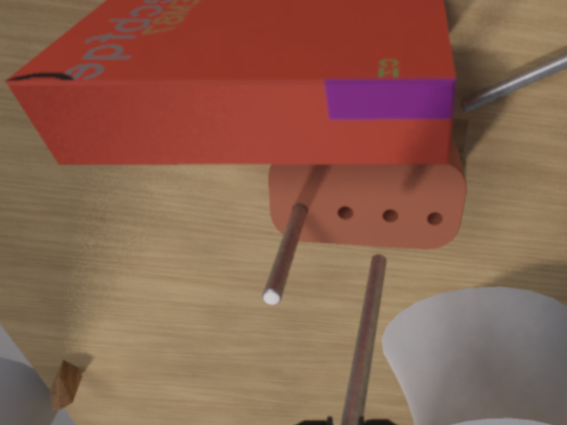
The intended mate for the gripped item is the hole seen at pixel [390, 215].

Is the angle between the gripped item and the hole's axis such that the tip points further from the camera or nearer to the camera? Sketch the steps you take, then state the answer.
If it were straight, the gripped item would be seen about 39° from end-on
It's seen about 48° from end-on
Its tail end leans 48 - 39 = 9° further from the camera, so its tip points nearer to the camera
Answer: nearer
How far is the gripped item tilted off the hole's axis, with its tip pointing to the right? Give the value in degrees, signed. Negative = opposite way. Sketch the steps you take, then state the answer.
Tip at (379, 258)
30 mm back along its center line: (360, 369)
If it were straight, that would be at (374, 356)
The difference has a component of 14.2 px to the left
At about 5.01 px/mm, that's 14.2 / 5.01 = 2.8 mm
Its tail end leans asin(2.8 / 30) = 5° that way, so its tip points to the right
Answer: 5
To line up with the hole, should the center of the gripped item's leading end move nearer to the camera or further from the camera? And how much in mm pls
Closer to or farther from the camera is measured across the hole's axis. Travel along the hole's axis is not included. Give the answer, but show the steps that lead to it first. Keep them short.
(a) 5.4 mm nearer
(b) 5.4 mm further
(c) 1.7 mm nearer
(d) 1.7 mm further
Tip at (379, 258), hole at (390, 215)
Gap along the axis ≈ 11.5 mm
Pushed straight in, it lands at (380, 231)
Its miss has a component of 16.2 px further from the camera
Scale that way ≈ 3.02 px/mm
Offset = 16.2 / 3.02 = 5.4 mm
Answer: a
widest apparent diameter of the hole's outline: 16 px
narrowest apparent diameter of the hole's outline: 13 px
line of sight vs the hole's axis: 34°
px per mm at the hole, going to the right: 3.7
